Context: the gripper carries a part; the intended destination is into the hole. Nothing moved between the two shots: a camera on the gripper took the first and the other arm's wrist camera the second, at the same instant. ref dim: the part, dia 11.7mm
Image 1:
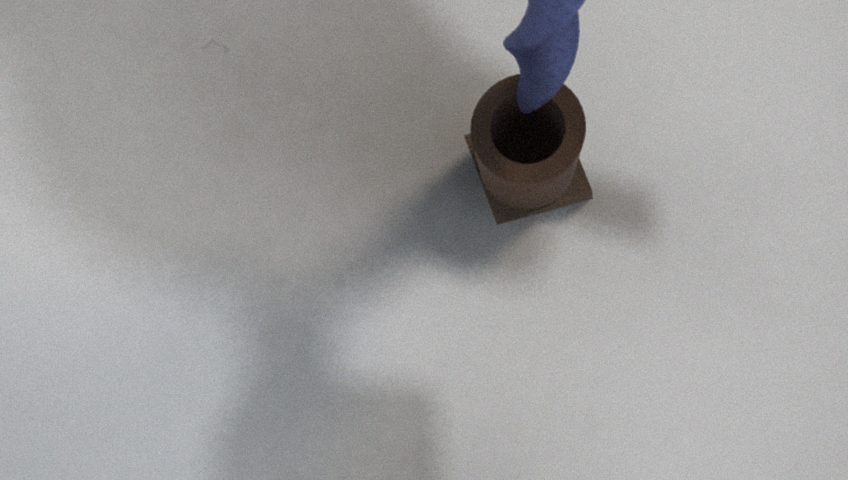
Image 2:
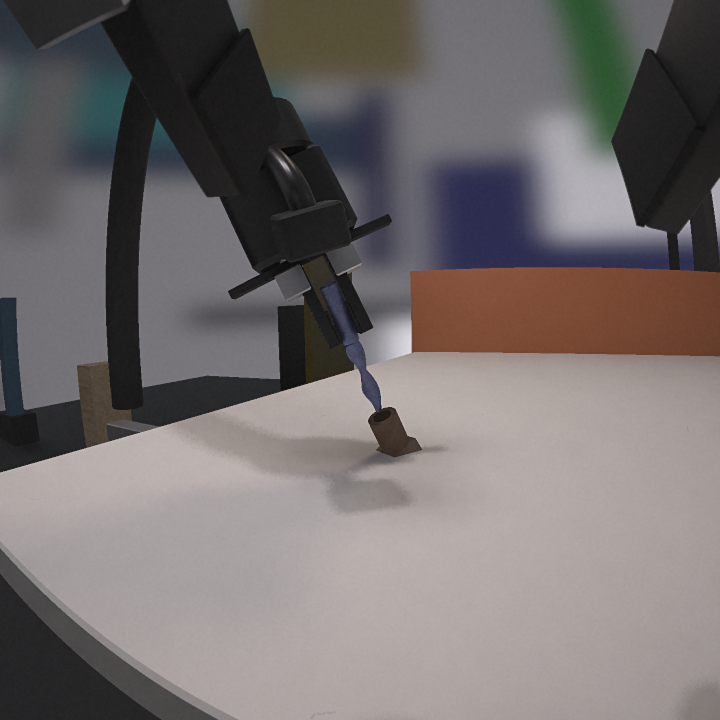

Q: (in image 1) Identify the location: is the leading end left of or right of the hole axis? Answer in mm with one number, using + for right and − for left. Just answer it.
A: 1

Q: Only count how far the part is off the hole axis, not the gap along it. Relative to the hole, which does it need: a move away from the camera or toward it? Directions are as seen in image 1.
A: toward

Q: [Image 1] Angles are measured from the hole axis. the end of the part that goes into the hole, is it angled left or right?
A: left
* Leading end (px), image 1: (533, 83)
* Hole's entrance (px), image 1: (527, 127)
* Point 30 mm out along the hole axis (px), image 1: (528, 62)
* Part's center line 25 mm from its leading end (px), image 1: (544, 19)
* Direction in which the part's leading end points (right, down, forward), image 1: [0.10, 0.13, 0.99]
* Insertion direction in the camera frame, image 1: [0.15, 0.13, 0.98]
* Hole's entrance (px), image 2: (382, 416)
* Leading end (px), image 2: (378, 407)
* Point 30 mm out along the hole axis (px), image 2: (364, 379)
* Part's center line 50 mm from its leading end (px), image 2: (352, 344)
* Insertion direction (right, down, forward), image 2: [0.40, 0.85, 0.34]
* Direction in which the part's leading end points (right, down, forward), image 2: [0.36, 0.87, 0.33]
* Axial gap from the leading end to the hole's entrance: 3 mm
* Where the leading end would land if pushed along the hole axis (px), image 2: (380, 411)
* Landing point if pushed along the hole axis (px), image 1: (533, 89)
